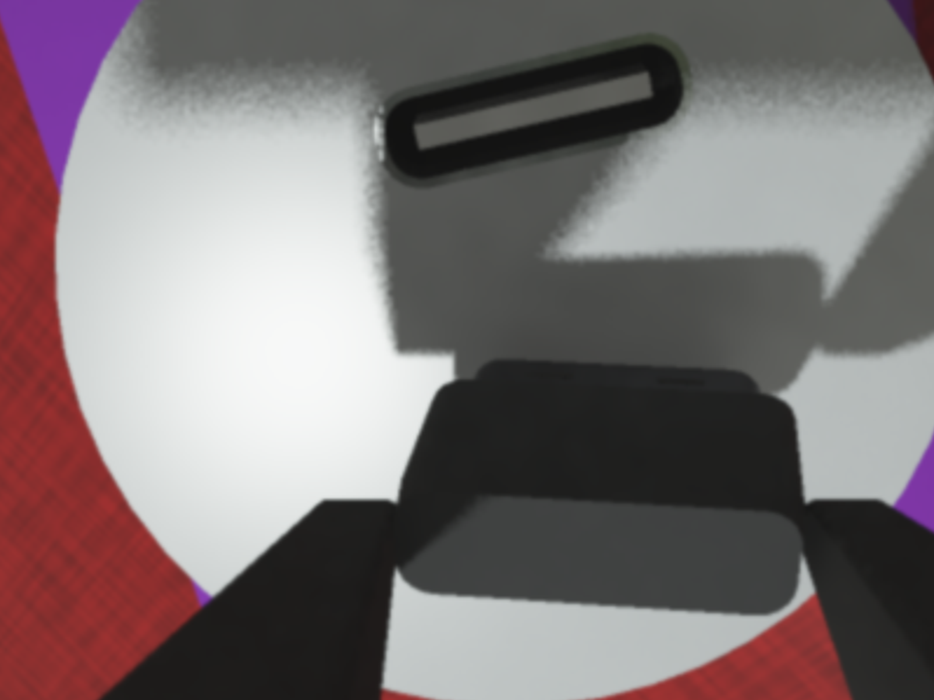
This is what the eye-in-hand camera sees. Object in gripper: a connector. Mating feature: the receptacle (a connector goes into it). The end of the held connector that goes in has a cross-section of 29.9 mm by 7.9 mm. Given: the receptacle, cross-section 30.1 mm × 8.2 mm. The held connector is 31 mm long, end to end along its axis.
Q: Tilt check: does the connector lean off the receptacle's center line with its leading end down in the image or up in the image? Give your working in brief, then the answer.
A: Leading end at (615, 398)
30 mm back along its center line: (594, 548)
If it were straight, that would be at (641, 514)
The difference has a component of 35.8 px down in the image
At about 10.66 px/mm, that's 35.8 / 10.66 = 3.4 mm
Its tail end leans asin(3.4 / 30) = 7° that way, so its leading end points up in the image
Answer: up
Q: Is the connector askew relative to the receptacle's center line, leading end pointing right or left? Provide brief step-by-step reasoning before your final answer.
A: Leading end at (615, 398)
30 mm back along its center line: (594, 548)
If it were straight, that would be at (641, 514)
The difference has a component of 45.4 px left
At about 11.7 px/mm, that's 45.4 / 11.7 = 3.9 mm
Its tail end leans asin(3.9 / 30) = 7° that way, so its leading end points right
Answer: right
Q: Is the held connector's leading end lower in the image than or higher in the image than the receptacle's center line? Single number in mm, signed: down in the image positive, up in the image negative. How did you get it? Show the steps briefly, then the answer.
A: Leading end at (615, 398), receptacle at (532, 112)
Gap along the axis ≈ 5.7 mm
Pushed straight in, it lands at (611, 380)
Its miss has a component of 268.0 px down in the image
Scale that way ≈ 9.54 px/mm
Offset = 268.0 / 9.54 = 28.1 mm
Answer: 28.1
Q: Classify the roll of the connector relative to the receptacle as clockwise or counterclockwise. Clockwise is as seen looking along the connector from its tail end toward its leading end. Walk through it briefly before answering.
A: Across its leading end, its midline runs from (473, 391) to (761, 405)
Matched to the receptacle, that would run from (477, 419) to (760, 376)
So it's rolled about 13° clockwise
Answer: clockwise
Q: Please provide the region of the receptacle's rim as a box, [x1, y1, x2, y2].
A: [384, 43, 683, 178]
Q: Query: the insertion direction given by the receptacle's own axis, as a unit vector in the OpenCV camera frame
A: [0.00, -0.40, 0.92]
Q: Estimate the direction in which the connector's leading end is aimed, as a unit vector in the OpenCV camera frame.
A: [0.13, -0.50, 0.86]
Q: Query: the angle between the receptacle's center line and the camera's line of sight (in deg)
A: 8 degrees
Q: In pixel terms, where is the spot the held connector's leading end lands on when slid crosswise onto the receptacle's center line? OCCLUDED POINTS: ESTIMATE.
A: (534, 121)
